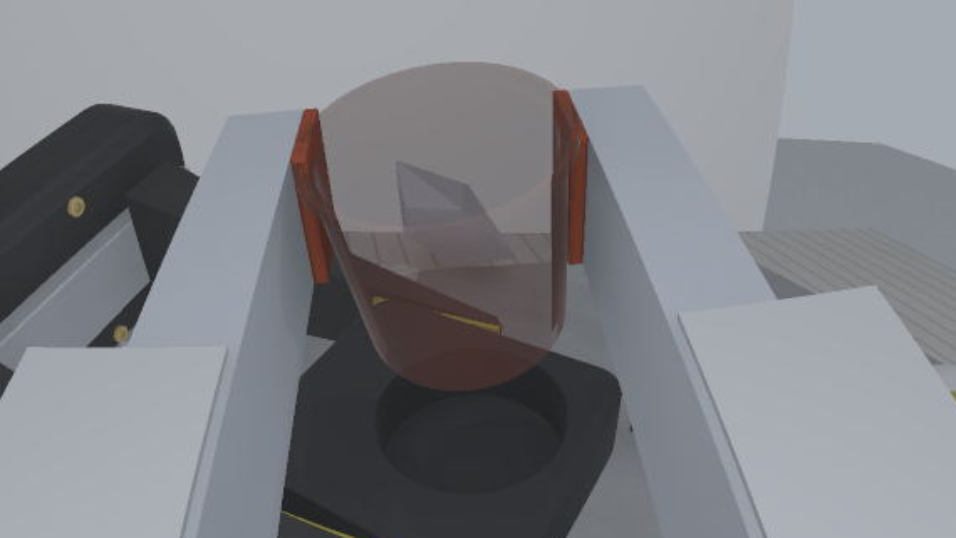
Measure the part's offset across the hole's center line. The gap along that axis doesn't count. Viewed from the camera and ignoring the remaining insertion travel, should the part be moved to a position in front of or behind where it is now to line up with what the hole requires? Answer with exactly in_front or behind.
in_front
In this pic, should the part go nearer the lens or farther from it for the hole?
Nearer
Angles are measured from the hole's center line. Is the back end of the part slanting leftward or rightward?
It slants leftward.
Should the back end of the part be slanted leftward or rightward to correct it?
It should be slanted rightward.
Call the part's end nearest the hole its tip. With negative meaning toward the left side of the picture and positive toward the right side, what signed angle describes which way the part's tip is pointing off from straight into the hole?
+5°
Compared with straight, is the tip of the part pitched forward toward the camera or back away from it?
The tip is pitched back away from the camera.
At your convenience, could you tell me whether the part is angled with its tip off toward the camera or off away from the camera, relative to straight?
Away
